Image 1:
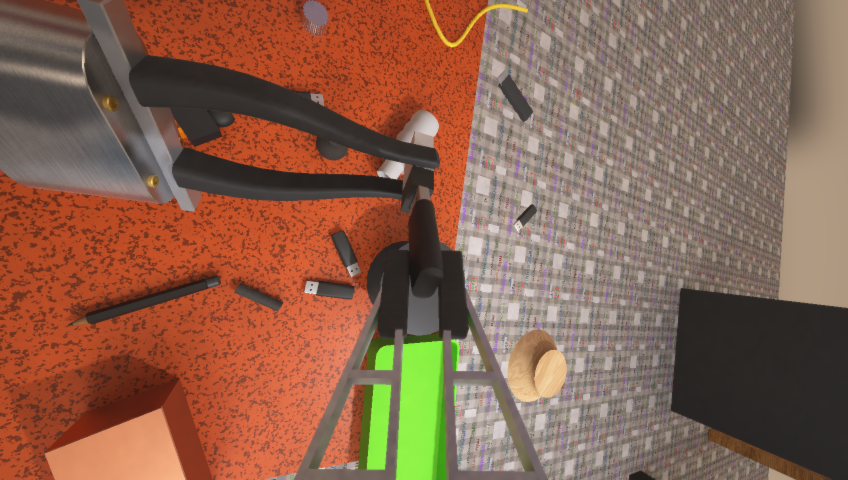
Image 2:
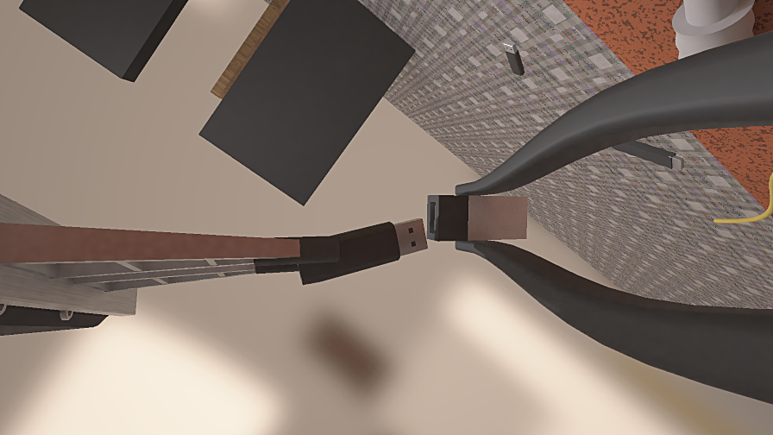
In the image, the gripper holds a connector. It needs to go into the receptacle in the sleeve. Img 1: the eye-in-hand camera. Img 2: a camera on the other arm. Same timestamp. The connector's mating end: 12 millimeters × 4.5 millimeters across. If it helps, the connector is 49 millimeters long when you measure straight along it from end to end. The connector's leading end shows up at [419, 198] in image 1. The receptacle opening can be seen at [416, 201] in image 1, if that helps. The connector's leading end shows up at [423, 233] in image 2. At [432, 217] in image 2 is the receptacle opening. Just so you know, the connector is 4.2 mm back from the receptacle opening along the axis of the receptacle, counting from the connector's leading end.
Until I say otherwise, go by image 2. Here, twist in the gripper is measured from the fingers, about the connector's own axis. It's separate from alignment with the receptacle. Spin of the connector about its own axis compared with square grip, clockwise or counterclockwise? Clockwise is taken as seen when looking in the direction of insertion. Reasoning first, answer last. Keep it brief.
Across its tip, its midline runs from [420, 218] to [426, 248]
Square in the fingers, that would run from [418, 218] to [427, 247]
So it's rolled about 18° clockwise
Answer: clockwise
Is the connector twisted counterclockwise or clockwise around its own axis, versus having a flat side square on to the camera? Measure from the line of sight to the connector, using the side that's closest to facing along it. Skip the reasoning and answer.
clockwise
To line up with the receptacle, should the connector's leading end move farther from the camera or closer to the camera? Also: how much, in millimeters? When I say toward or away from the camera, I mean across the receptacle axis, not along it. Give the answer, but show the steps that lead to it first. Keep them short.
Image 2: tip at [423, 233], receptacle at [432, 217]
Image 1: tip at [419, 198], receptacle at [416, 201]
Let g be the gap along the axis, d the offset away from image 2's camera, and s the offset downward in image 2
s ≈ 6.0 mm
In image 2 it looks 3.6 mm out along the axis: 0.9 g + 0.43 d - 0.01 s = 3.6
In image 1 it looks 1.0 mm across the axis (right is positive): 0.98 d + 0.22 s = 1.0
Solving: g = 4.2 mm, d = -0.3 mm
Answer: farther, 0.3 mm
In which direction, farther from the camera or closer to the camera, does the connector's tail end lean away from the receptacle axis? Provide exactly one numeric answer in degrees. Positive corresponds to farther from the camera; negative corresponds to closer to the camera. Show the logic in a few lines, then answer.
If it were straight, the connector would be seen about 66° from end-on
It's seen about 68° from end-on
Its tail end leans 68 - 66 = 2° farther from the camera, so its tip points closer to the camera
Answer: 2
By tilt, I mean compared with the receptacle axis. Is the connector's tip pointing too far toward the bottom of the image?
No
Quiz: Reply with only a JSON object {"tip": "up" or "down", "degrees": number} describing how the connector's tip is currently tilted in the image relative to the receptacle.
{"tip": "up", "degrees": 12}
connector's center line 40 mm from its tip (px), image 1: [425, 263]
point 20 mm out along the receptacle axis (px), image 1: [415, 235]
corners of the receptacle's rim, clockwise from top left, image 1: [415, 190], [426, 193], [417, 211], [407, 208]
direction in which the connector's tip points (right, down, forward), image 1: [-0.06, -0.64, 0.77]
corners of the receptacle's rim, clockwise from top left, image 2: [430, 202], [435, 202], [434, 233], [429, 232]
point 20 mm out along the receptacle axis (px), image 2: [384, 217]
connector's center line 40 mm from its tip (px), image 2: [322, 259]
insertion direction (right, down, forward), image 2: [0.95, 0.00, 0.32]
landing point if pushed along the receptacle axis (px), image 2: [433, 233]
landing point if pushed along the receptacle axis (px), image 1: [419, 191]
